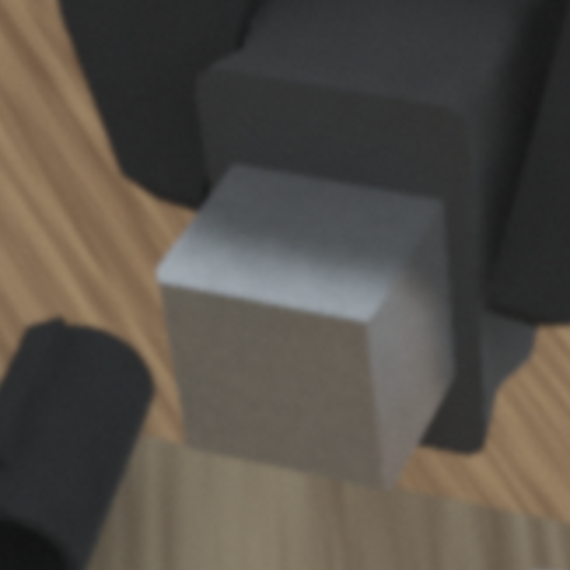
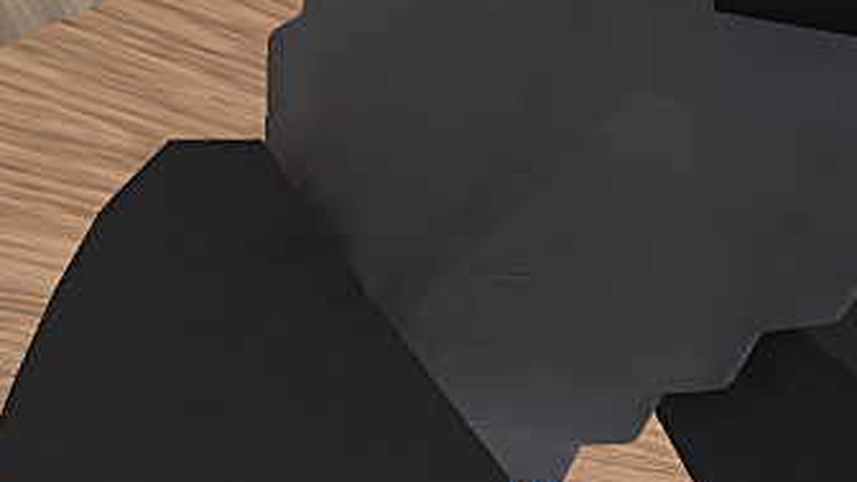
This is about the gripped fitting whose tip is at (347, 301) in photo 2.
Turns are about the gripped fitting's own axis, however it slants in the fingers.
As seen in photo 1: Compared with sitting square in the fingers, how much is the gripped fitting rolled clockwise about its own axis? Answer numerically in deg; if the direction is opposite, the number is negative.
-11.5
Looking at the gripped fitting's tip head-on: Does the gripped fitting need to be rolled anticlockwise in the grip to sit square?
no
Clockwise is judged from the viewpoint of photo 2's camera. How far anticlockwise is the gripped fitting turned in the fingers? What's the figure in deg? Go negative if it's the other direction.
-11.5
